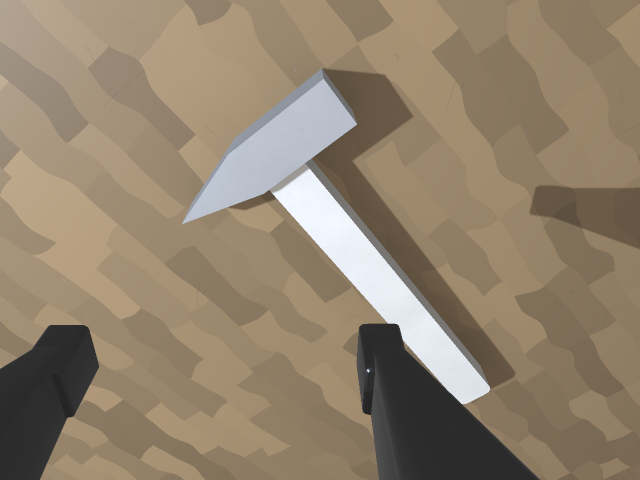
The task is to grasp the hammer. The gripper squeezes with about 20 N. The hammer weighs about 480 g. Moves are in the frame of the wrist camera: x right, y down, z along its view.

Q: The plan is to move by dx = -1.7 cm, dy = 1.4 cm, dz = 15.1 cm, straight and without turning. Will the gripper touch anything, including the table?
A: No.

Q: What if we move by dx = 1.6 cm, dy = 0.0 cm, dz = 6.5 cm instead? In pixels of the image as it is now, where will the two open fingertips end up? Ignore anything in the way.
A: (210, 311) and (385, 310)

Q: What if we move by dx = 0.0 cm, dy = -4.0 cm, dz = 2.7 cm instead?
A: (134, 202) and (351, 203)

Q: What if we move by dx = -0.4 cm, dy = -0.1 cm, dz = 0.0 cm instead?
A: (80, 343) and (342, 342)

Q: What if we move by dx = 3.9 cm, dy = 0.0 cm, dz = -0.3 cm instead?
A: (241, 349) and (506, 347)

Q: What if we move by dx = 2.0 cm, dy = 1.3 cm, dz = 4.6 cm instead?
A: (208, 356) and (402, 355)

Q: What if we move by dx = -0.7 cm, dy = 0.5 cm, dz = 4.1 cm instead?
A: (129, 334) and (329, 333)
